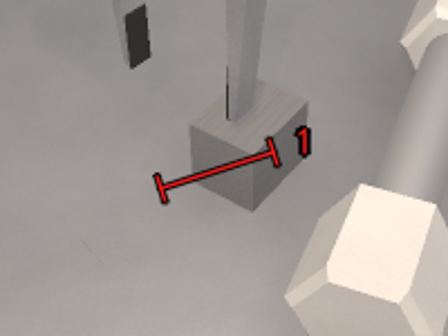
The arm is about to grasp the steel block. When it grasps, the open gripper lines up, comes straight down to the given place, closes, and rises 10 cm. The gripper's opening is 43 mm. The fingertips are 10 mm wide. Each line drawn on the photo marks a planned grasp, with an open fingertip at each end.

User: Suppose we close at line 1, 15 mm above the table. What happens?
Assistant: A finger hits the steel block on the way in.
